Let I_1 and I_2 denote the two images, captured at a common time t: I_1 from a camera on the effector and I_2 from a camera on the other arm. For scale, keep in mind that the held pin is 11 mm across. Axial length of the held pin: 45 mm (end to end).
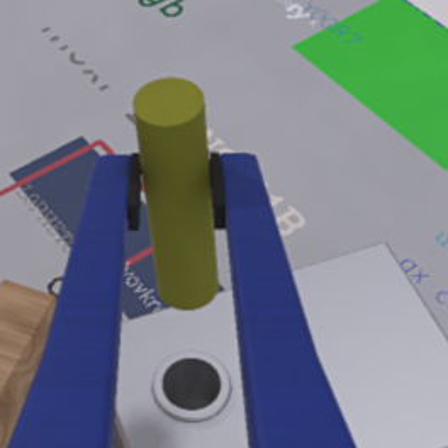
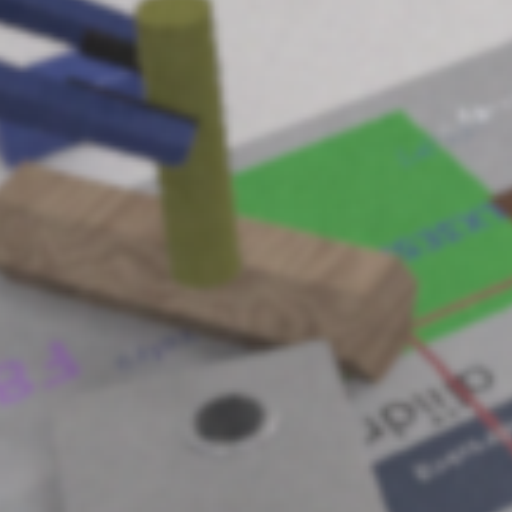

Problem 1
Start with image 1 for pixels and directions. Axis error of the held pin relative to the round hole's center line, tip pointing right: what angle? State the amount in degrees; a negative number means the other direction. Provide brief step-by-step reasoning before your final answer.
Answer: Tip at (187, 285)
30 mm back along its center line: (175, 167)
If it were straight, that would be at (185, 172)
The difference has a component of 9.5 px left
At about 6.24 px/mm, that's 9.5 / 6.24 = 1.5 mm
Its top leans asin(1.5 / 30) = 3° that way, so its tip points right
Answer: 3

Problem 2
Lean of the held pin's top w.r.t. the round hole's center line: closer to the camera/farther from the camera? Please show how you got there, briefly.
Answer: If it were straight, the held pin would be seen about 36° from end-on
It's seen about 38° from end-on
Its top leans 38 - 36 = 2° farther from the camera, so its tip points closer to the camera
Answer: Farther

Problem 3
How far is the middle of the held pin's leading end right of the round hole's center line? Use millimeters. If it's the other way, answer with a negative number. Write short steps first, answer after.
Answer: Tip at (187, 285), round hole at (191, 383)
Gap along the axis ≈ 30.9 mm
Pushed straight in, it lands at (190, 380)
Its miss has a component of 1.0 px left
Scale that way ≈ 5.09 px/mm
Offset = 1.0 / 5.09 = 0.2 mm
Answer: -0.2

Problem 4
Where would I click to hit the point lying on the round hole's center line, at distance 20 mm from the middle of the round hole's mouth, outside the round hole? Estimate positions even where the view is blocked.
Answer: (190, 324)

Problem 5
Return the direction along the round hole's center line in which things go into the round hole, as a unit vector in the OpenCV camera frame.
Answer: [0.06, 0.74, 0.67]

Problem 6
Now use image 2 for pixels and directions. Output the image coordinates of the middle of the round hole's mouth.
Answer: (228, 418)

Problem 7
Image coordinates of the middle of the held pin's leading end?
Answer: (205, 268)

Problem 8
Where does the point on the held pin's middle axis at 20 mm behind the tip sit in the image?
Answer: (191, 156)

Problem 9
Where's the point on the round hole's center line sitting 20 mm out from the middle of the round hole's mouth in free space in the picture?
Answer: (211, 323)

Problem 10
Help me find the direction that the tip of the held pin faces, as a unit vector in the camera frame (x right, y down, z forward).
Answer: [0.02, 0.82, 0.57]

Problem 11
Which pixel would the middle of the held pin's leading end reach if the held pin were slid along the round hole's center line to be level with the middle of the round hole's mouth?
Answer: (233, 417)
